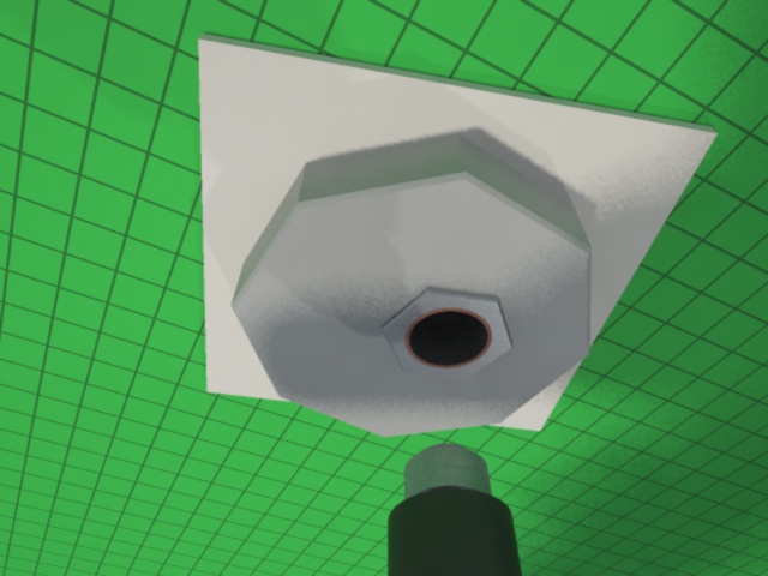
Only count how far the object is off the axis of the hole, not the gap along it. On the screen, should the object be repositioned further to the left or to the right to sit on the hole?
It should be repositioned further to the right.
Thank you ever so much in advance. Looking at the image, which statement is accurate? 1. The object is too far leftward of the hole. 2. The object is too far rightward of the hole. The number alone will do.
1
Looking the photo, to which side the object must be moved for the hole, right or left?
Right
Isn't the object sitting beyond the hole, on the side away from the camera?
Yes
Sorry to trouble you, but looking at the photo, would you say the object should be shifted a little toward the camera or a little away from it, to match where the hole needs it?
toward
